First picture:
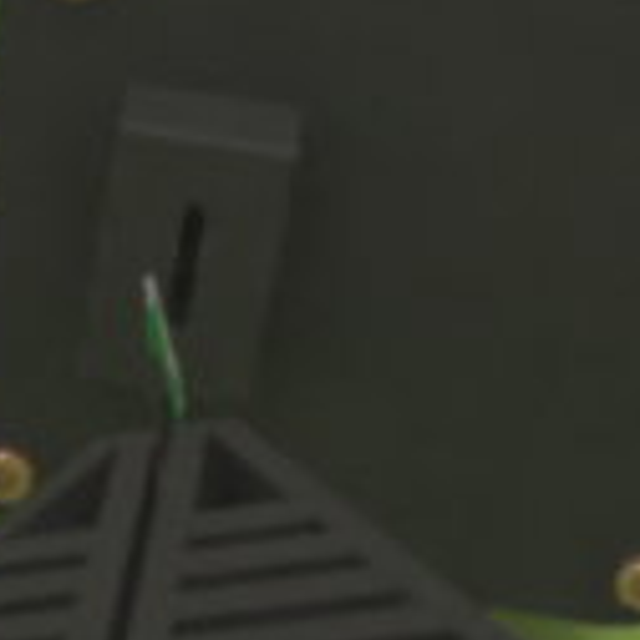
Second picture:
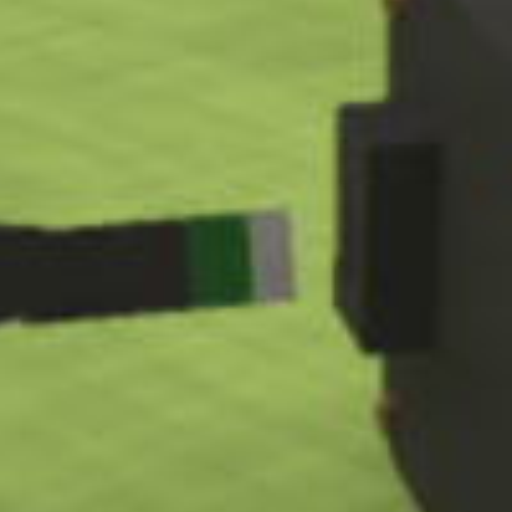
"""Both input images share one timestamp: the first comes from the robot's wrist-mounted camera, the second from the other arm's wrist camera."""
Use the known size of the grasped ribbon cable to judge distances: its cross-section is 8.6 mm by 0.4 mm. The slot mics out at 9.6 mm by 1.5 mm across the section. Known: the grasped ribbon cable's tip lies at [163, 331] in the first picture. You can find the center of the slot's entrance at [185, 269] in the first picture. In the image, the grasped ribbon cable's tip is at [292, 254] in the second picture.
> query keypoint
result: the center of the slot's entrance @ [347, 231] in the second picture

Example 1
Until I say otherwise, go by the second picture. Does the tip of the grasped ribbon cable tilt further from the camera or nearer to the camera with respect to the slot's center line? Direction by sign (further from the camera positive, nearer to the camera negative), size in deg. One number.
5.7
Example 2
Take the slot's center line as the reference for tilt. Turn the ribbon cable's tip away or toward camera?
toward
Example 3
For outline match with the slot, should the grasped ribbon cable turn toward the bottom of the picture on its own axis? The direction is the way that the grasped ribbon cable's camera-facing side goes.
Yes
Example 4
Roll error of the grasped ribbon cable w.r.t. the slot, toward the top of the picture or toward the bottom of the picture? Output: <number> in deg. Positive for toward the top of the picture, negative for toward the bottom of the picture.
21.7
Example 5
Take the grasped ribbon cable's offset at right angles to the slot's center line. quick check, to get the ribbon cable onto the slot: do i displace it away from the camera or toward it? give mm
toward the camera, 1.6 mm
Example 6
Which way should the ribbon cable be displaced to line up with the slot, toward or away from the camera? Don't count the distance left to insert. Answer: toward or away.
toward
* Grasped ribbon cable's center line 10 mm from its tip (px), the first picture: [168, 408]
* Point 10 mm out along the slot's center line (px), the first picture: [177, 344]
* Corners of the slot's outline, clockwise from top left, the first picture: [185, 206], [208, 210], [185, 331], [163, 327]
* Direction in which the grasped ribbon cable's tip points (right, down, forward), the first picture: [0.00, -0.45, 0.89]
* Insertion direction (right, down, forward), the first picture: [0.10, -0.47, 0.88]
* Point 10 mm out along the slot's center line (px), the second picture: [240, 240]
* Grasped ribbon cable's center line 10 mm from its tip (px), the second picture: [187, 263]
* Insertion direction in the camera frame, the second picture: [0.99, -0.10, 0.09]
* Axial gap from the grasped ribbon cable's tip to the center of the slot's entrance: 5.0 mm
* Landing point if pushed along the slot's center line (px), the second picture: [345, 249]
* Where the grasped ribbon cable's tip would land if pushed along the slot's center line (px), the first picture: [167, 294]
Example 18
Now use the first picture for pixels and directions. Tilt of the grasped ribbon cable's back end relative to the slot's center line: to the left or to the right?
Right
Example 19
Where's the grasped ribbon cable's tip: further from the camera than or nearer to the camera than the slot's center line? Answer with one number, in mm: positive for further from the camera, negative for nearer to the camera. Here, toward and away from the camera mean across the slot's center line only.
2.1
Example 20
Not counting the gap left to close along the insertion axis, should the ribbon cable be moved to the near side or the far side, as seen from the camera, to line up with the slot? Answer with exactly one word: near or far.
near
